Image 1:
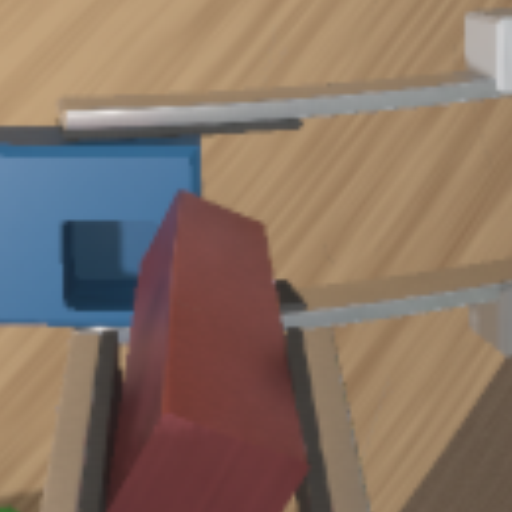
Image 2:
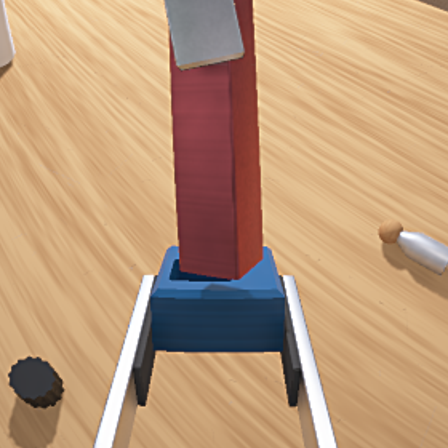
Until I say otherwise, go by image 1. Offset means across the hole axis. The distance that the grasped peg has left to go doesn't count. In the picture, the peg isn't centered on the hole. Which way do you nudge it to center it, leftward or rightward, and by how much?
Leftward, 14 mm
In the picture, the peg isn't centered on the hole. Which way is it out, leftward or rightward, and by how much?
Rightward, 14 mm
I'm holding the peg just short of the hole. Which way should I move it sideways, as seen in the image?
Left.
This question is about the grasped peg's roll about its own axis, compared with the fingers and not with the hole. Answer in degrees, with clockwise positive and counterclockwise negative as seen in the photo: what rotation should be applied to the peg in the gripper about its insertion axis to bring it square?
-26°
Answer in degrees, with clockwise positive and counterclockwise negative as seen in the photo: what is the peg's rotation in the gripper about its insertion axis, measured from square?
+26°
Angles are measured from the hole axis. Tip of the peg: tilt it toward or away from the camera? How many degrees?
Away, 2°
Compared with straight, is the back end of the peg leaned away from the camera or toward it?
Away from the camera
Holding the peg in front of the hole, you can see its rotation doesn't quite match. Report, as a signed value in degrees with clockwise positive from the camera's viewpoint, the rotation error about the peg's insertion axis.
+26 degrees
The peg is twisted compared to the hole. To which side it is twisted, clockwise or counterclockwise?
Clockwise
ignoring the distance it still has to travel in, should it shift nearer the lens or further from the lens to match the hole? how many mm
further from the lens, 8 mm
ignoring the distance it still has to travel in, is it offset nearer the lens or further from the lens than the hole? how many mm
nearer the lens, 8 mm
